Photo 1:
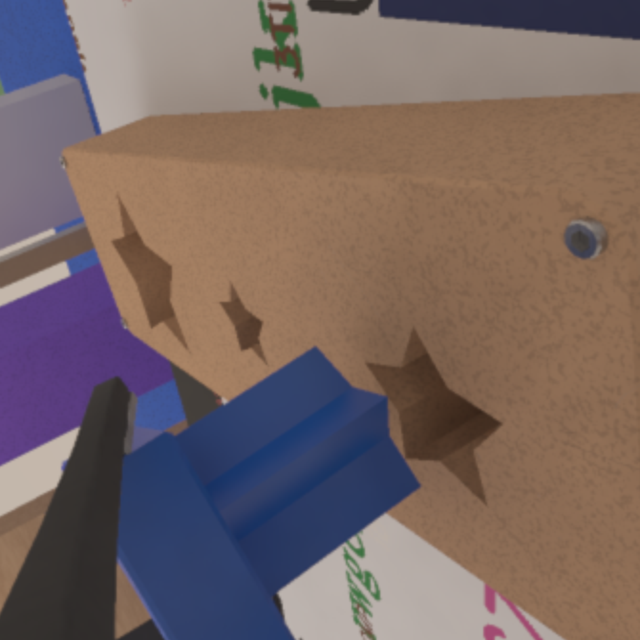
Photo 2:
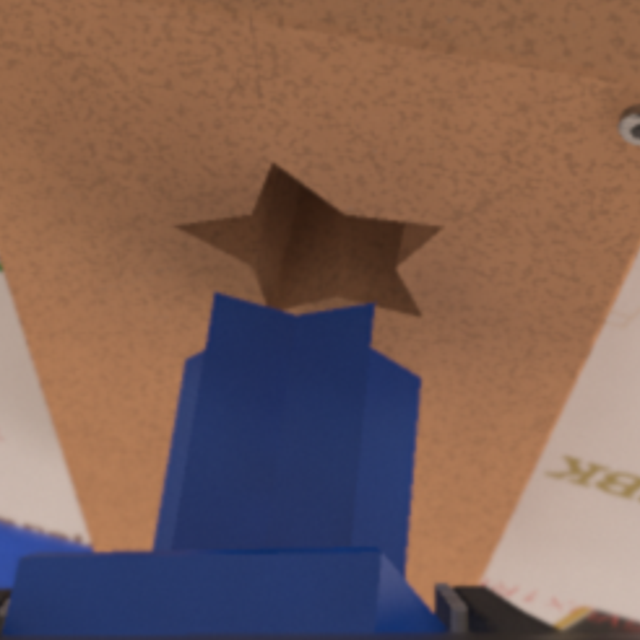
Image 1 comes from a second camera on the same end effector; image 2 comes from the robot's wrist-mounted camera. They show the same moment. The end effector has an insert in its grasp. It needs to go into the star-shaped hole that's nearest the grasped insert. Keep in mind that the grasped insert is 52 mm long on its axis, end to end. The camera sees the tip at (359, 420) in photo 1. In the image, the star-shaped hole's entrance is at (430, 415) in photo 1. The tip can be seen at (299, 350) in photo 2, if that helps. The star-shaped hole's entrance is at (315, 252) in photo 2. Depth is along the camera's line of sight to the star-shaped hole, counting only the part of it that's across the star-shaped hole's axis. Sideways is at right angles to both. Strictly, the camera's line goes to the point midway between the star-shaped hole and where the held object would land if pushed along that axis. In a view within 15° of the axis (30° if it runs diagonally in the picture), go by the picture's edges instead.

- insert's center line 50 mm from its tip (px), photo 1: (140, 570)
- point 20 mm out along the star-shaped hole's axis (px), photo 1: (344, 466)
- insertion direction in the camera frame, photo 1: [0.86, -0.43, 0.29]
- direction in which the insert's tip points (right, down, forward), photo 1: [0.83, -0.51, 0.25]
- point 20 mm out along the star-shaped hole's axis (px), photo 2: (282, 388)
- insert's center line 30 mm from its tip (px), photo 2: (272, 564)
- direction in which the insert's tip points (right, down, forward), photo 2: [0.14, -0.88, 0.45]
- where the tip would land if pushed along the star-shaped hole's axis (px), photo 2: (313, 292)
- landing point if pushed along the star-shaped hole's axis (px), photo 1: (396, 399)
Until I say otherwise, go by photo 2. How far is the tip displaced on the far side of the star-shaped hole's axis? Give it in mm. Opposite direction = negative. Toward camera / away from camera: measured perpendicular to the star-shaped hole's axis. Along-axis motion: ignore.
9.7
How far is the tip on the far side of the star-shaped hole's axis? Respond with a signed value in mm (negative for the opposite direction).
9.7
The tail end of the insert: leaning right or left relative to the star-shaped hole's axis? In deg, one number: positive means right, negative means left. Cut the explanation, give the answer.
5
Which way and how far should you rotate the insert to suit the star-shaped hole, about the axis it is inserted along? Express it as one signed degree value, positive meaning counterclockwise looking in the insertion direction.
-23°
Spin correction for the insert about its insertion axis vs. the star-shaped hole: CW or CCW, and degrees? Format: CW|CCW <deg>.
CW 23
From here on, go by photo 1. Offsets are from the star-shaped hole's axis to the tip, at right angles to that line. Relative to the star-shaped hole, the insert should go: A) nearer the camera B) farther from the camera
A
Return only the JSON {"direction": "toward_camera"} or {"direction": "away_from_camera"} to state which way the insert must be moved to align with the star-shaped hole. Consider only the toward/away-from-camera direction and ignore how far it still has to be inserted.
{"direction": "toward_camera"}
